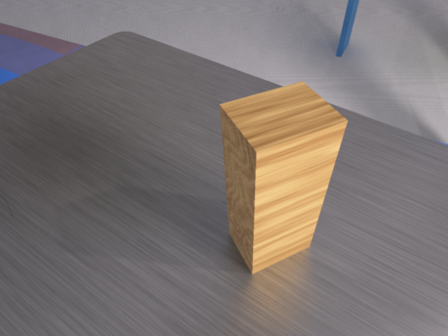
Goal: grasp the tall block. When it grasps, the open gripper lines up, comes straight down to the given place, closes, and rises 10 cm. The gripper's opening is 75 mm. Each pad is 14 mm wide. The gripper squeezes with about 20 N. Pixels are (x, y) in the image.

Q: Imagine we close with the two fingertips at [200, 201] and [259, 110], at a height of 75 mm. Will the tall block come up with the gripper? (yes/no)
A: no
